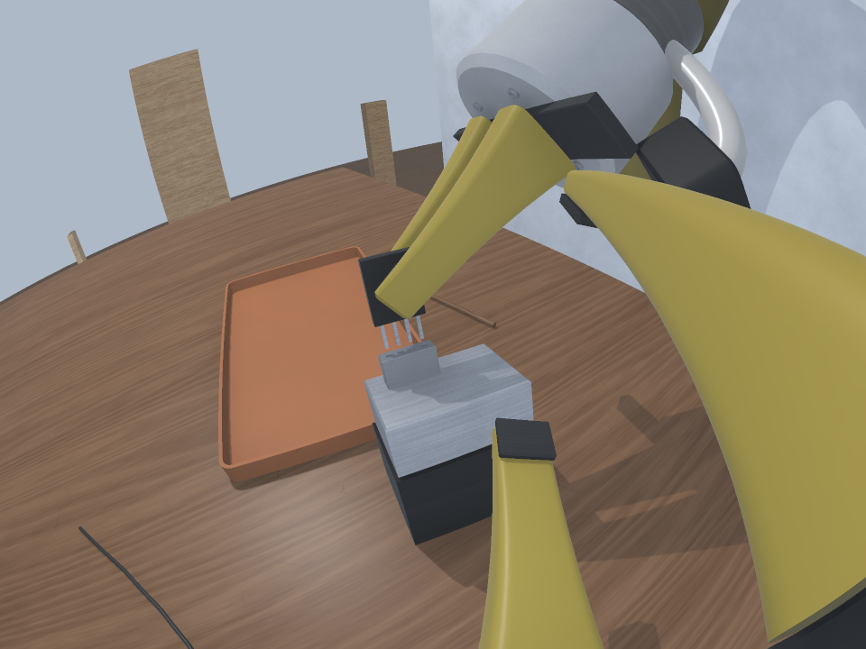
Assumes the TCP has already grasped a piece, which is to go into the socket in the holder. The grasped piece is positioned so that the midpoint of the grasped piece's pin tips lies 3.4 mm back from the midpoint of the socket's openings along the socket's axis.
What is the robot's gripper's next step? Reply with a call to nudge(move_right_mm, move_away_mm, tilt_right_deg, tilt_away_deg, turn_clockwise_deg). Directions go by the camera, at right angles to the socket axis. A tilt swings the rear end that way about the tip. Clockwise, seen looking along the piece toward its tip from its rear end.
nudge(0.1, 0.1, 0, 0, -2)

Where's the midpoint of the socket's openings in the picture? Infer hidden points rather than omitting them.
(406, 350)

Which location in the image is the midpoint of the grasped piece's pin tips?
(404, 343)

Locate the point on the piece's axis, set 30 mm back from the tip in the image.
(389, 274)

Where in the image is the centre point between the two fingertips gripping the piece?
(386, 302)

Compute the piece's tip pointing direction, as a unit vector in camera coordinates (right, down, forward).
[0.17, 0.91, 0.38]

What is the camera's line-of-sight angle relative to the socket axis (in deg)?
65°

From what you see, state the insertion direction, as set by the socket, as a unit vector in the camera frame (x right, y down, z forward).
[0.17, 0.91, 0.37]

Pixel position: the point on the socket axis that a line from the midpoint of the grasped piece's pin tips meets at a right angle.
(404, 343)

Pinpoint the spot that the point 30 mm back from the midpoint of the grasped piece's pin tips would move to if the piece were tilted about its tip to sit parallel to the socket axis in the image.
(389, 274)

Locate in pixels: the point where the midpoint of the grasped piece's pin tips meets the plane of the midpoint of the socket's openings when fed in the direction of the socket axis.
(406, 350)
